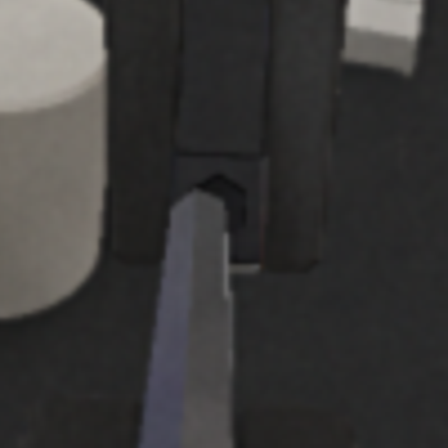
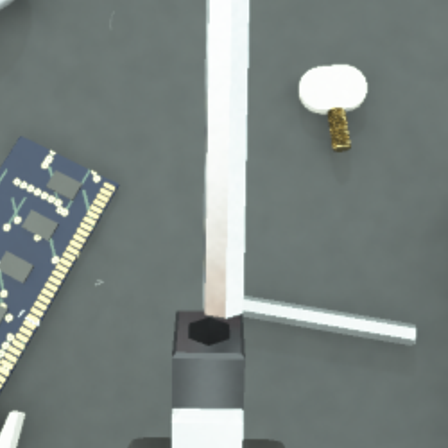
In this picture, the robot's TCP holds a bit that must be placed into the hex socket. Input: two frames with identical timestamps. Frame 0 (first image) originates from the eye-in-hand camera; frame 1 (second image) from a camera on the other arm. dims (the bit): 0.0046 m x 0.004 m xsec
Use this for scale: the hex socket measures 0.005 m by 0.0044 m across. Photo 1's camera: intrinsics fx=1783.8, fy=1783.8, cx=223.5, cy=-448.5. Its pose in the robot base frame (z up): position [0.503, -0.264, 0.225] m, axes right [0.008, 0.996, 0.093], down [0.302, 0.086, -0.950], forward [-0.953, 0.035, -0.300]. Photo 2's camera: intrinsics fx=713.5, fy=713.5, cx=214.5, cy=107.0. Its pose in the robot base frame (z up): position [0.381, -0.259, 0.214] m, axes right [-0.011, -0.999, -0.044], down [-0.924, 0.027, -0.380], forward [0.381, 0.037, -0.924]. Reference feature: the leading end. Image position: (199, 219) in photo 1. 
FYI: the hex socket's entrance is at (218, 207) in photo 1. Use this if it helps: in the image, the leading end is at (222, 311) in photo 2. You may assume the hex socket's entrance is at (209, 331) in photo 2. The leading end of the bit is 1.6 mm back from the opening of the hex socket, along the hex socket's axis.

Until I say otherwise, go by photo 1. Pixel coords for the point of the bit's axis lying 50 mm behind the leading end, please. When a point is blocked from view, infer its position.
(191, 408)
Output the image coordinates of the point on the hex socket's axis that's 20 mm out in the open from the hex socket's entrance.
(220, 191)
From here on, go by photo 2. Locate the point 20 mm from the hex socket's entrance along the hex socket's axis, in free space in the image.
(212, 153)
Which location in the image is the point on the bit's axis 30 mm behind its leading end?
(227, 25)
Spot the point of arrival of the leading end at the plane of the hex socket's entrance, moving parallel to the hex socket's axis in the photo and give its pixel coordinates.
(222, 325)
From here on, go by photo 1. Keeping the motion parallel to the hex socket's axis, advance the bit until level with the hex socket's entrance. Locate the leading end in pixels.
(199, 220)
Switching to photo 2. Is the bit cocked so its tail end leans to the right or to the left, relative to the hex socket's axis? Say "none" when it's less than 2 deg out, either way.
none
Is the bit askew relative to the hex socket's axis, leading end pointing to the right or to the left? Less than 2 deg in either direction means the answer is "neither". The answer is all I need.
neither
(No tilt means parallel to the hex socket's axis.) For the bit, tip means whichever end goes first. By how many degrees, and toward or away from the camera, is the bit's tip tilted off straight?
12 degrees, toward the camera.
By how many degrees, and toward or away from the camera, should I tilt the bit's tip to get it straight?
12 degrees, away from the camera.
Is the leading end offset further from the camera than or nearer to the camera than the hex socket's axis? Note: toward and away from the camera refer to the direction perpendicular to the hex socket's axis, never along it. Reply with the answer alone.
further
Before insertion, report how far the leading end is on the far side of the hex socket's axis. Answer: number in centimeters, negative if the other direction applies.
+0.11
